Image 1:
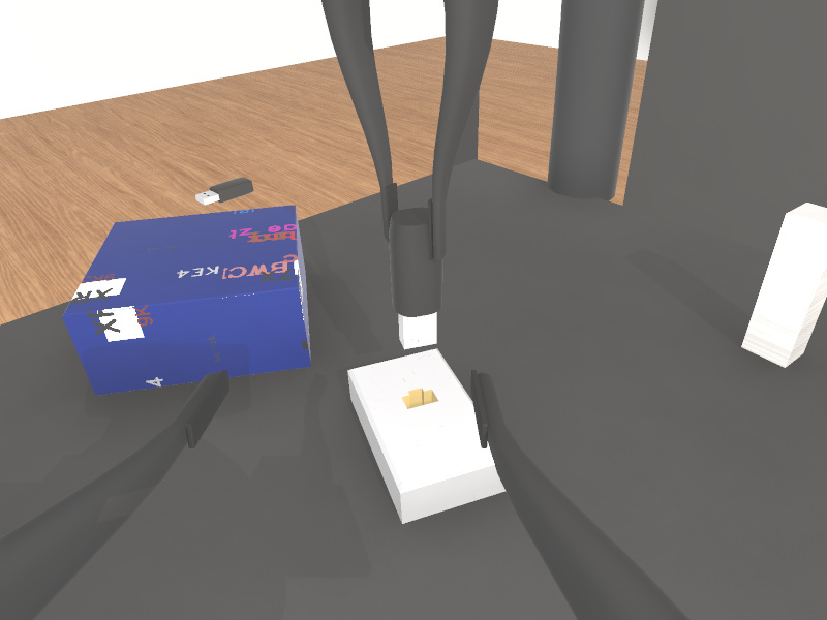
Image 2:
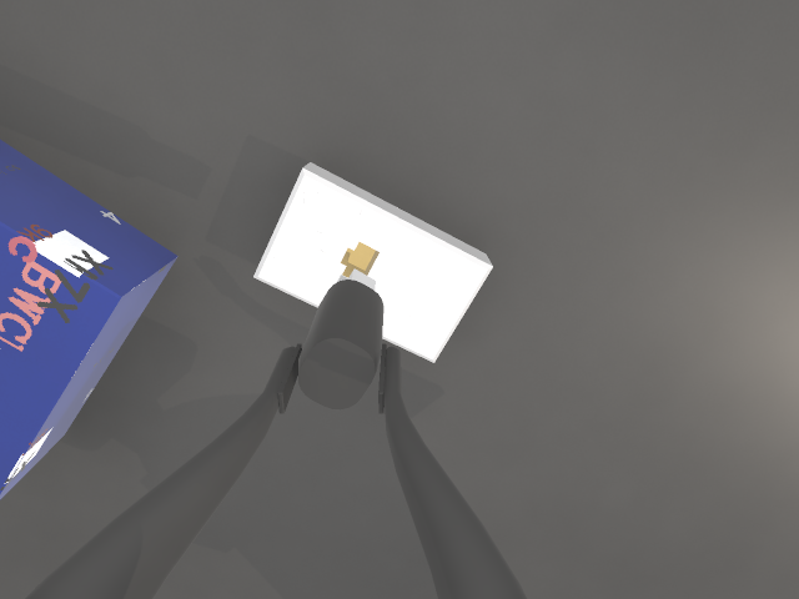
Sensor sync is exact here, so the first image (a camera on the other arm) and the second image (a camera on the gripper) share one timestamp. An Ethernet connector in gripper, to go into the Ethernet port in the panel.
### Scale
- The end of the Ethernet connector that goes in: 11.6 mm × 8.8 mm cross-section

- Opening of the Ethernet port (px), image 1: [419, 399]
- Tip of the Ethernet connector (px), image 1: [417, 341]
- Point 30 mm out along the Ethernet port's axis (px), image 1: [417, 333]
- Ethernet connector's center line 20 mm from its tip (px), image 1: [416, 292]
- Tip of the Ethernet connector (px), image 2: [354, 291]
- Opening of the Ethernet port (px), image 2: [360, 263]
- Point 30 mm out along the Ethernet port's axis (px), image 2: [353, 296]
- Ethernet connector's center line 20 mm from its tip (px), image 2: [348, 319]
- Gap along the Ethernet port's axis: 26.3 mm
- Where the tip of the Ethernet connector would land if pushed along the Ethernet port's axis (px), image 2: [360, 263]
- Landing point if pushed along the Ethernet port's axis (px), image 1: [419, 399]
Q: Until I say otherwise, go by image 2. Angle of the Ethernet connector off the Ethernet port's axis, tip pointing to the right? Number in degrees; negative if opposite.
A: -0.1
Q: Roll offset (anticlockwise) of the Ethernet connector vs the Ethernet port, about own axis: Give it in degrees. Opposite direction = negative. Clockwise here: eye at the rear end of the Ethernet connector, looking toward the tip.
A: -3.8
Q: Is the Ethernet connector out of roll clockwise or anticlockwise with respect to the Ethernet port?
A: Clockwise
